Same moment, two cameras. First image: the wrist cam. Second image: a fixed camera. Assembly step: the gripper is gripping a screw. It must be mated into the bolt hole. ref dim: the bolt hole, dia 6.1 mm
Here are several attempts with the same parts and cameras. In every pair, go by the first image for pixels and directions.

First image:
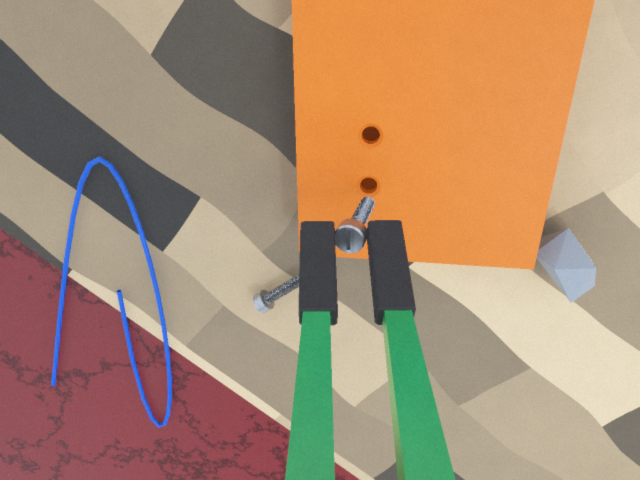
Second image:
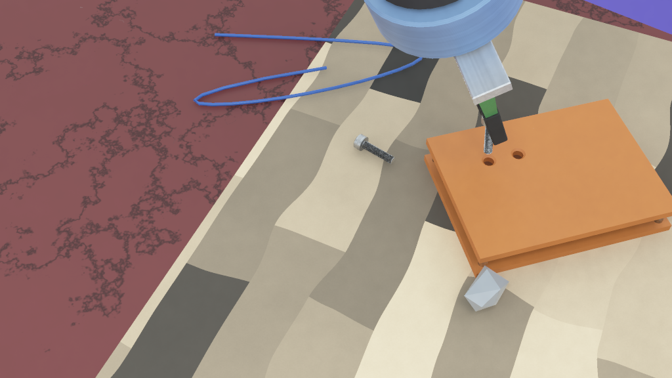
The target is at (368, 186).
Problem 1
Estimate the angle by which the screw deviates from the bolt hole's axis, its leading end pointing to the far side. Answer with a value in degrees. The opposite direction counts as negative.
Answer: -2

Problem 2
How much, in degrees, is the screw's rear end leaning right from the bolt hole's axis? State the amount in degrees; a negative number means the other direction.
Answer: -9

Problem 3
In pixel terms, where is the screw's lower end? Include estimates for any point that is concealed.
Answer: (367, 202)

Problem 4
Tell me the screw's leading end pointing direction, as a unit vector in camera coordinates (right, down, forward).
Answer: [0.29, -0.47, 0.83]

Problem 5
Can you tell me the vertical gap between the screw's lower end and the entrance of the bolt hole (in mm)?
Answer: 9 mm

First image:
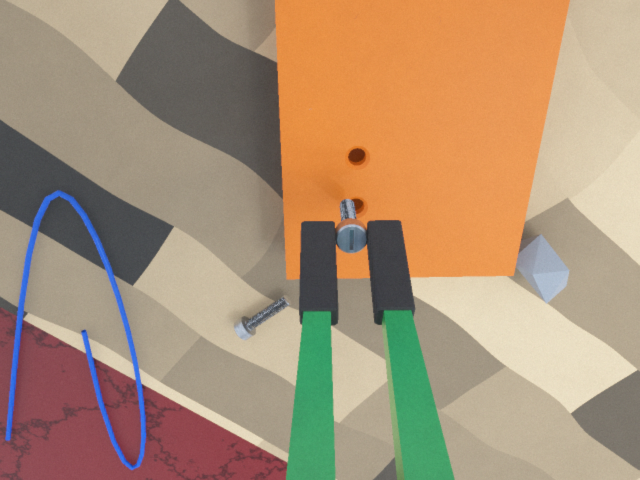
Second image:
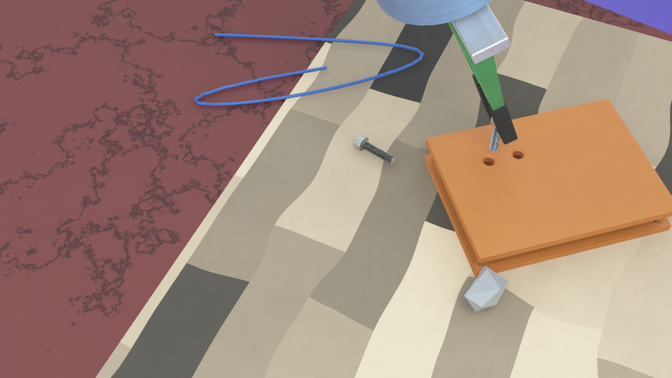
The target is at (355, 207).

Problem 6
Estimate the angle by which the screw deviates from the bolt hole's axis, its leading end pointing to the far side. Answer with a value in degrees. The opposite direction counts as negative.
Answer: +1

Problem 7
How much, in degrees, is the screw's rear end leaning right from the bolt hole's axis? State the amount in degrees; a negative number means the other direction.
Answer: -1

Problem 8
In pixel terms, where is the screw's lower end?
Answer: (346, 205)

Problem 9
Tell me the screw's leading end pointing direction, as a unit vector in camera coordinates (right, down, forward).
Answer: [0.00, -0.44, 0.90]

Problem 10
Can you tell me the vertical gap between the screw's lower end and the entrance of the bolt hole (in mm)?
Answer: 5 mm

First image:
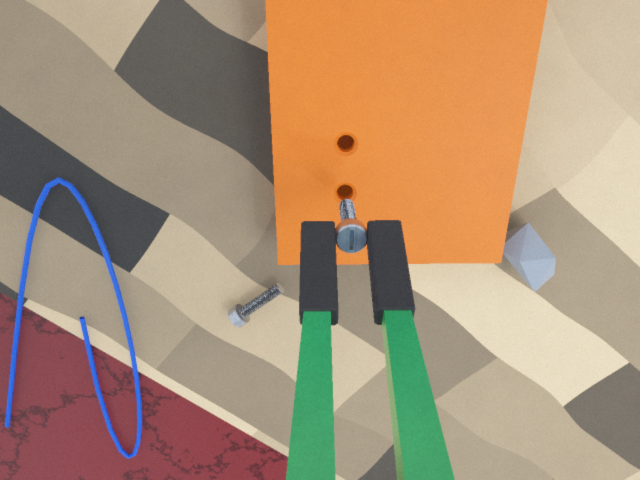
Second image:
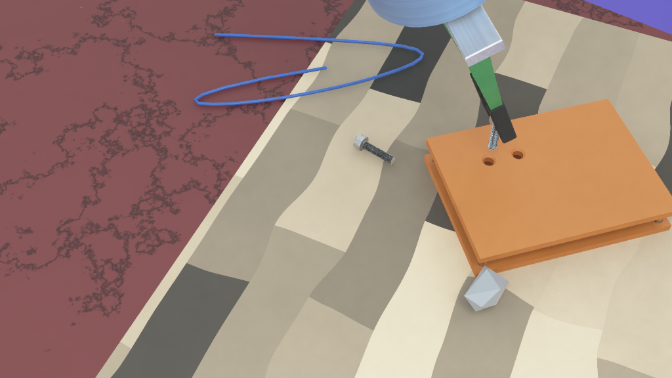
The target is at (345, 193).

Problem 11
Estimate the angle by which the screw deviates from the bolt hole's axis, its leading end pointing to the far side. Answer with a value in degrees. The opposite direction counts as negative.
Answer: 0

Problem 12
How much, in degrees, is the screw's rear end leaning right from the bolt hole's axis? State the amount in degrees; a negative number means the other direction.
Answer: 0

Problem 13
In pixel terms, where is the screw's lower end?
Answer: (346, 205)

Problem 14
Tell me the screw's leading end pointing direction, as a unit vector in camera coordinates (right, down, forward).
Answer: [-0.01, -0.44, 0.90]

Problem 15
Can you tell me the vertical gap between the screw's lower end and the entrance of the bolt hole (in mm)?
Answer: 12 mm

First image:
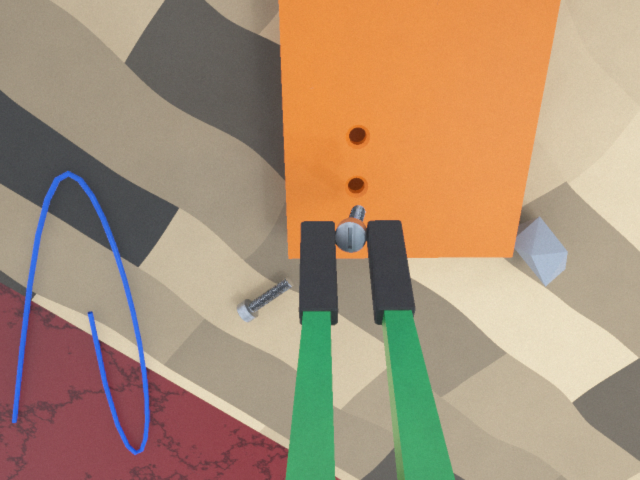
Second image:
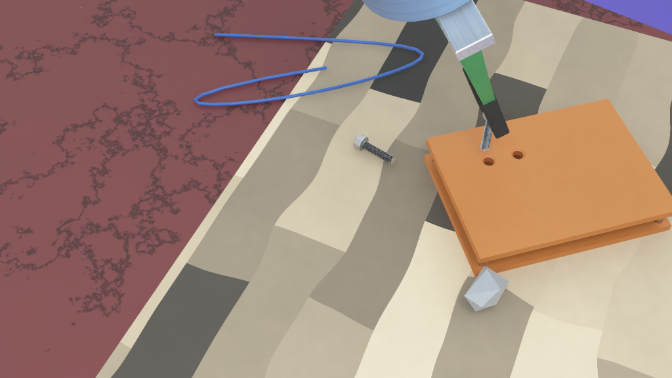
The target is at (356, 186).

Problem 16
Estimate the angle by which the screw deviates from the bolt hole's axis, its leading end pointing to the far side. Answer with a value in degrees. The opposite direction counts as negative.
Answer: +8

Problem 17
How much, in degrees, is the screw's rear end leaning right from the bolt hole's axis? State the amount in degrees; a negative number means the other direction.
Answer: -8

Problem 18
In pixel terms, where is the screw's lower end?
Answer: (358, 211)

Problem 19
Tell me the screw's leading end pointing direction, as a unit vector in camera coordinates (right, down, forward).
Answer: [0.16, -0.34, 0.93]

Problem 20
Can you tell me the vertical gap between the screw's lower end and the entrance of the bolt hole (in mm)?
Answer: 12 mm

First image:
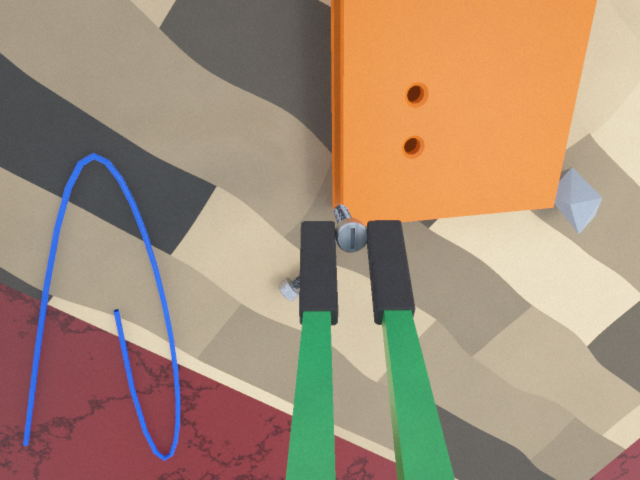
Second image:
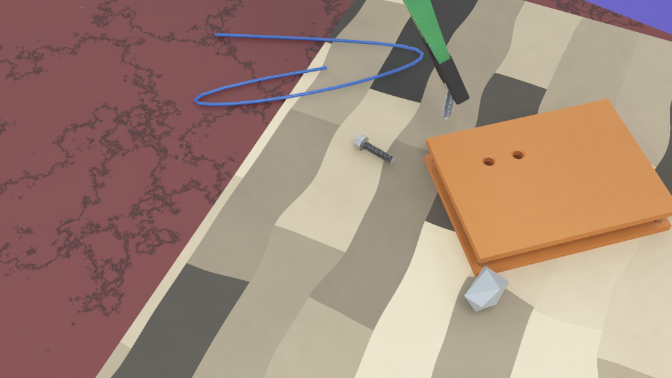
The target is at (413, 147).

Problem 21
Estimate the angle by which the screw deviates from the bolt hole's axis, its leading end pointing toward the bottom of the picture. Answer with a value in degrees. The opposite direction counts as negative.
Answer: +6

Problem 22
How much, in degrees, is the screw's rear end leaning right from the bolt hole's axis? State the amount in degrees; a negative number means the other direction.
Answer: -5

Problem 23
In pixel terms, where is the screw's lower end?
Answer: (340, 211)

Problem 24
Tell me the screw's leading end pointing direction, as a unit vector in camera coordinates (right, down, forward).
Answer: [-0.09, -0.35, 0.93]

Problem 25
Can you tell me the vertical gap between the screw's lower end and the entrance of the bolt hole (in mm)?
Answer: 12 mm

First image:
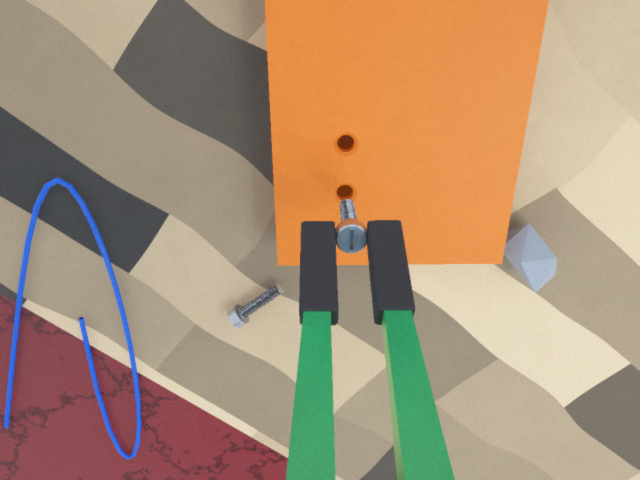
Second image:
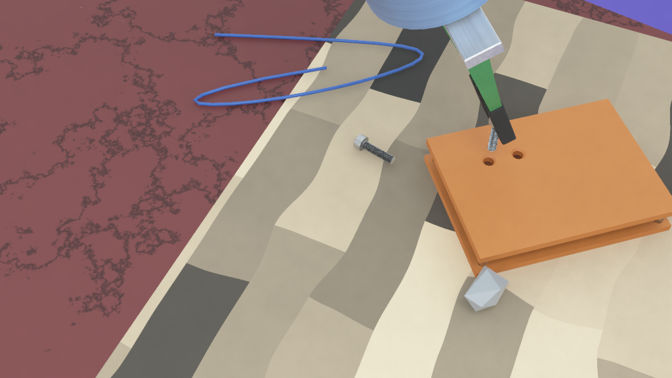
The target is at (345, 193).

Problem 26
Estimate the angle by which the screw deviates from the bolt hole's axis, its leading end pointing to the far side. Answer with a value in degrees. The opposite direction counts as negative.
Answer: 0

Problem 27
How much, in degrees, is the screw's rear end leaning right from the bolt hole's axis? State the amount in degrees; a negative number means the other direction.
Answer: 0

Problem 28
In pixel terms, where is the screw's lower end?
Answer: (346, 205)

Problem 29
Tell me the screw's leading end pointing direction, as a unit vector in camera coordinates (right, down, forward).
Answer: [0.00, -0.44, 0.90]

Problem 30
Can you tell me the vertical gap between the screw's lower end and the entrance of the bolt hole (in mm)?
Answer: 11 mm
